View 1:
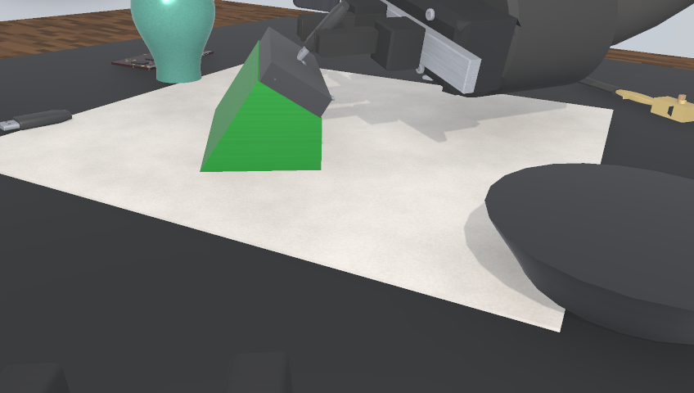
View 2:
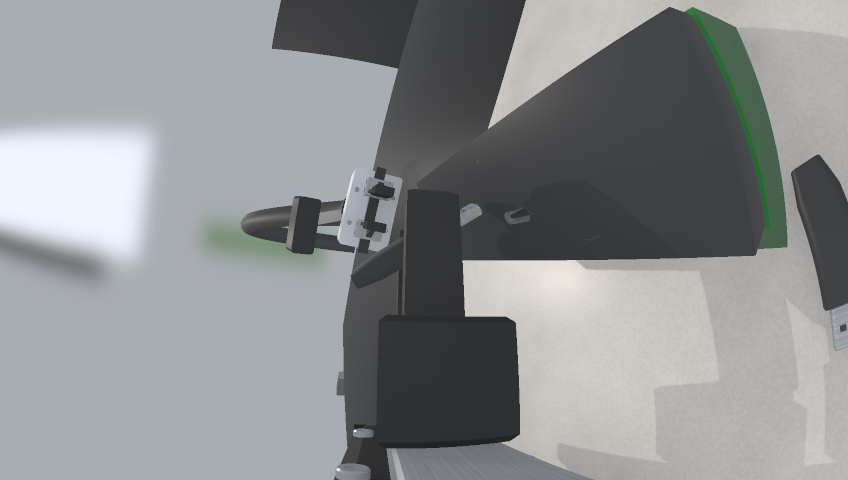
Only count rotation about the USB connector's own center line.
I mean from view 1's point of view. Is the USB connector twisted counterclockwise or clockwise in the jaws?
Clockwise
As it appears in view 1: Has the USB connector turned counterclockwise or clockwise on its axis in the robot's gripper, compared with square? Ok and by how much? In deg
Clockwise, 27 deg
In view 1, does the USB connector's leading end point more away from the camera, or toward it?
Away
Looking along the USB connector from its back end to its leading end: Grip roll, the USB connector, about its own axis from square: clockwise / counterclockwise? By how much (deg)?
Clockwise, 27 deg
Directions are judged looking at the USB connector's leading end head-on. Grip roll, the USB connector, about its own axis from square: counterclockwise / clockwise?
Counterclockwise
